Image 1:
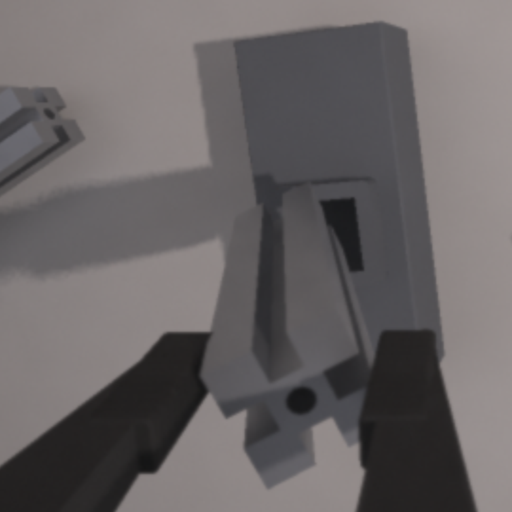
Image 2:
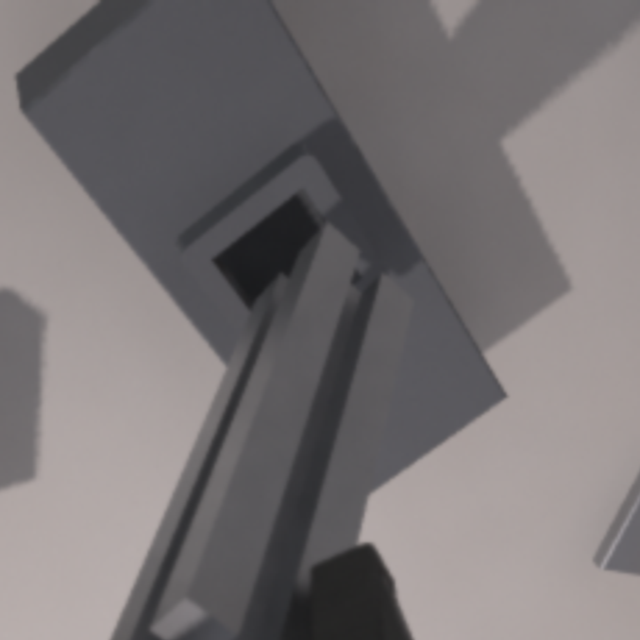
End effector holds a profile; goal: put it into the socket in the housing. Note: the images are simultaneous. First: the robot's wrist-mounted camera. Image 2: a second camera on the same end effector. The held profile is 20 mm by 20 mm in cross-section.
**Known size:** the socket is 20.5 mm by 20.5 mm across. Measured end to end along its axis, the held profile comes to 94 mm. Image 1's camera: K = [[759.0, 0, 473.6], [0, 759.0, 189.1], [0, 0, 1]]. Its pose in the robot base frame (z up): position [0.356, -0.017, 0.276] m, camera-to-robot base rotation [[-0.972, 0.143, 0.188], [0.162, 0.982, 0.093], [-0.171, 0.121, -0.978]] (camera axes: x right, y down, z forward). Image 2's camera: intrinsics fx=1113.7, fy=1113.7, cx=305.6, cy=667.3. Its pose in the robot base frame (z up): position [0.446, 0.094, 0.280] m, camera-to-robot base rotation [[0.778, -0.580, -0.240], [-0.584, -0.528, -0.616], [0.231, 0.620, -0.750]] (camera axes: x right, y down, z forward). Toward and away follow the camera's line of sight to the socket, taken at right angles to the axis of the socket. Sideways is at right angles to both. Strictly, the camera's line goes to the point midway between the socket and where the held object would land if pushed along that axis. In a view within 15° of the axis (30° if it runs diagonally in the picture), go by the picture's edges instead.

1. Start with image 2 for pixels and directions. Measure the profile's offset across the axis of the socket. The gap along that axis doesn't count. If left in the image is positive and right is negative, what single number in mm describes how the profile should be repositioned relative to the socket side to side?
+5 mm
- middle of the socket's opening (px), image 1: (324, 237)

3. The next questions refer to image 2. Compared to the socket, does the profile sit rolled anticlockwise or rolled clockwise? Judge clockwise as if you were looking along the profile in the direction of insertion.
anticlockwise

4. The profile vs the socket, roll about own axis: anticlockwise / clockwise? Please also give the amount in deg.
17° anticlockwise

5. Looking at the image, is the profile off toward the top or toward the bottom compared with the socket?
It's off toward the bottom of the image.
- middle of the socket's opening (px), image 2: (288, 268)
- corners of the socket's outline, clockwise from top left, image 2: (211, 259), (303, 186), (362, 277), (274, 344)
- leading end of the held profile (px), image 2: (333, 300)
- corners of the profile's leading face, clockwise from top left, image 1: (235, 215), (309, 181), (342, 248), (271, 282)
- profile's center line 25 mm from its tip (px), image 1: (292, 260)

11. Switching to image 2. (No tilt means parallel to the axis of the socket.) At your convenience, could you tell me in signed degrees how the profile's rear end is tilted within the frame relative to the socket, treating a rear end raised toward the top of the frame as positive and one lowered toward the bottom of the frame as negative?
-7°
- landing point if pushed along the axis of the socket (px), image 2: (316, 273)
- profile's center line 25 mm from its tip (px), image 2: (308, 376)
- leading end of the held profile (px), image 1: (290, 232)
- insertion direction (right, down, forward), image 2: [-0.23, -0.62, 0.75]

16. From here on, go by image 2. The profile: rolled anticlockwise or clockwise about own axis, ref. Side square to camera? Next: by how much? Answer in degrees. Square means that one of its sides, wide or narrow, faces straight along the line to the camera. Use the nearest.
24° clockwise

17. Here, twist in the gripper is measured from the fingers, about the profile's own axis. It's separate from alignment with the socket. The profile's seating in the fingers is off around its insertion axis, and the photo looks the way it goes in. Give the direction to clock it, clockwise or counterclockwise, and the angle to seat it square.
clockwise, 23°

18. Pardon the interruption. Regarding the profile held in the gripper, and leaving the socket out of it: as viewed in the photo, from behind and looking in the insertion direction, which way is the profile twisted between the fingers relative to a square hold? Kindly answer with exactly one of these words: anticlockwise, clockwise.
anticlockwise

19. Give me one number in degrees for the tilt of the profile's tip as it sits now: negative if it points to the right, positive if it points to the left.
-24°
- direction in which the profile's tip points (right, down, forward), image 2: [0.18, -0.71, 0.68]
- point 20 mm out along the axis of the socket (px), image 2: (314, 310)
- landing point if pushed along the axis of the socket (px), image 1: (309, 224)

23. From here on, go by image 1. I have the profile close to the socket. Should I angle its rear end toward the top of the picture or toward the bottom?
Top

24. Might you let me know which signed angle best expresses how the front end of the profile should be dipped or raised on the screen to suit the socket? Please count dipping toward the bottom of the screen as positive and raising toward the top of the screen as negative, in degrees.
+14°

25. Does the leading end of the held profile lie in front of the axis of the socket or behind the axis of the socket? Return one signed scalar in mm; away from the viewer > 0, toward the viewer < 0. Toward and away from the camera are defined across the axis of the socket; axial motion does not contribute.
2
